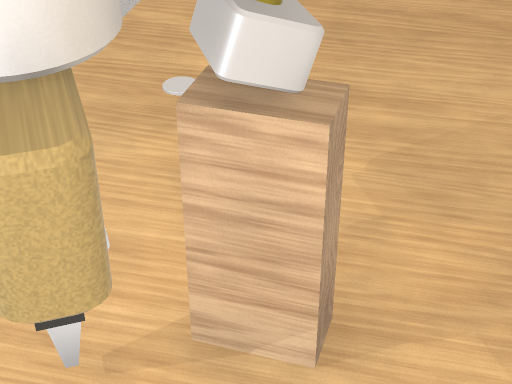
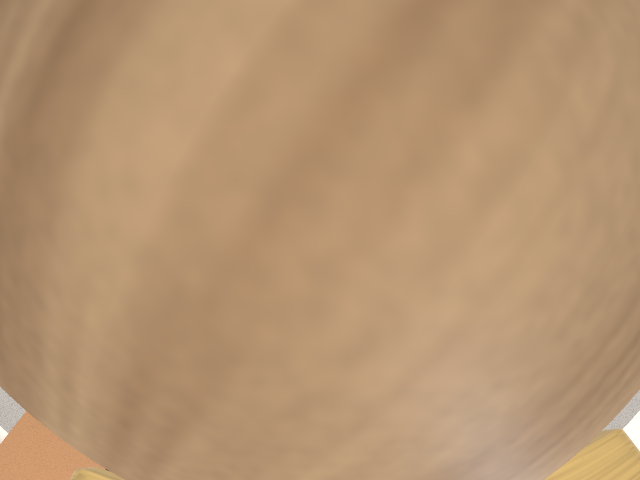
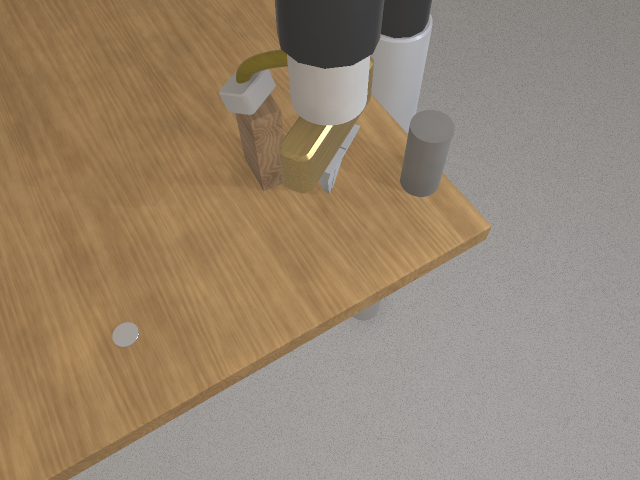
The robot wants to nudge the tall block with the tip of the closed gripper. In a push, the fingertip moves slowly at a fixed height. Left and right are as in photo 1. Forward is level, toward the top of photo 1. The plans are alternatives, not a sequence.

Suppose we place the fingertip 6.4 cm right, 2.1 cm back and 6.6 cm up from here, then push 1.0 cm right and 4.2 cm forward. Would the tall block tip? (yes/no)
yes

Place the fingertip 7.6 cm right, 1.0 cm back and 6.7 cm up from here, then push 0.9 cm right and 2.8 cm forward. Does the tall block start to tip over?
Yes

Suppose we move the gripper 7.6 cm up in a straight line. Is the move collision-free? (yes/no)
yes

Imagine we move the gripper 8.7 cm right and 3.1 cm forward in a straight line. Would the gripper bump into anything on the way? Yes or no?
Yes

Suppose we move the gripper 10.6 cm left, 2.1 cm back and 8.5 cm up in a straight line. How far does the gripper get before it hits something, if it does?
All the way

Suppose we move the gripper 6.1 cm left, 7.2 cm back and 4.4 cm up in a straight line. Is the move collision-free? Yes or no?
No

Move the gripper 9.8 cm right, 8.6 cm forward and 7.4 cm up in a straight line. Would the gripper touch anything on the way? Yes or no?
Yes
